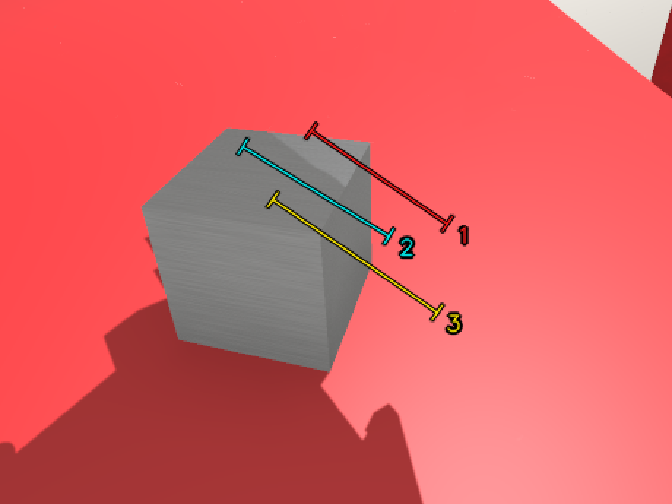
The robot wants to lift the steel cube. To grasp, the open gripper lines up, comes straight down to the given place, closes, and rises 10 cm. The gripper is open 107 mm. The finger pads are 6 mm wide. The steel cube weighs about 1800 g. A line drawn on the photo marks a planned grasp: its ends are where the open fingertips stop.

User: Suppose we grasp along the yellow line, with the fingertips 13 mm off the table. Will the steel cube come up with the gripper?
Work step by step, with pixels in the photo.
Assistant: Open fingertips: [272, 199] and [437, 312]
Way in: clear.
The fingers overlap it by 49 mm from their tips.
They meet a corner or a slope.
That's too steep for friction to hold.
Answer: No
